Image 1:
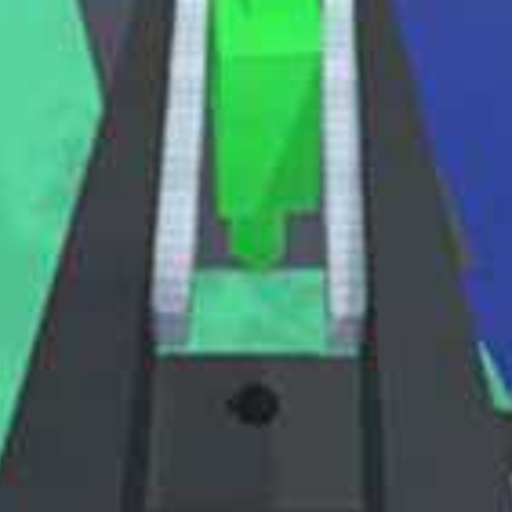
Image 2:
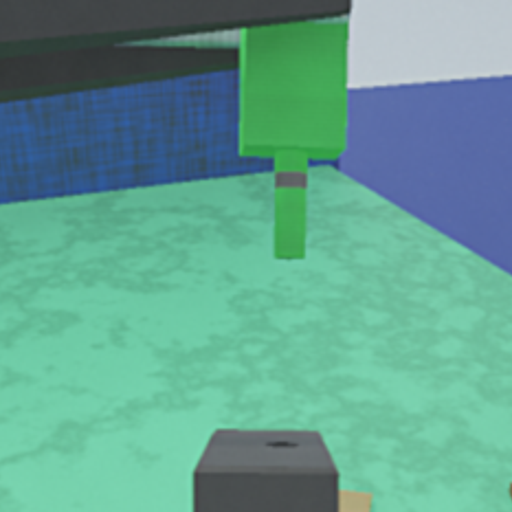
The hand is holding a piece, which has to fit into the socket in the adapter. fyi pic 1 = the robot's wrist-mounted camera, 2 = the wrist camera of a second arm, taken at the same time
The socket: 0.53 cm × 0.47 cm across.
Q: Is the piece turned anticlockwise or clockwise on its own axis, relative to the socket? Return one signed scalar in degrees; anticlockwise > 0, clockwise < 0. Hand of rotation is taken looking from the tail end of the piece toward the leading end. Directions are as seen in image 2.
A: 6.0
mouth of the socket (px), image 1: [256, 404]
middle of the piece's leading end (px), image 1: [260, 249]
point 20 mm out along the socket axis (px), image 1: [259, 282]
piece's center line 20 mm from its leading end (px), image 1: [263, 98]
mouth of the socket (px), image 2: [282, 444]
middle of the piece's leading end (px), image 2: [289, 258]
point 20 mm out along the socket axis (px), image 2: [284, 290]
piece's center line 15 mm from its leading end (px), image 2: [291, 137]
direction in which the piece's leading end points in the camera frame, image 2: [-0.02, 0.99, 0.13]
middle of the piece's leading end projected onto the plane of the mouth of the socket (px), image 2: [286, 444]
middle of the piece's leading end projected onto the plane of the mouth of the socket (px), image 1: [257, 399]
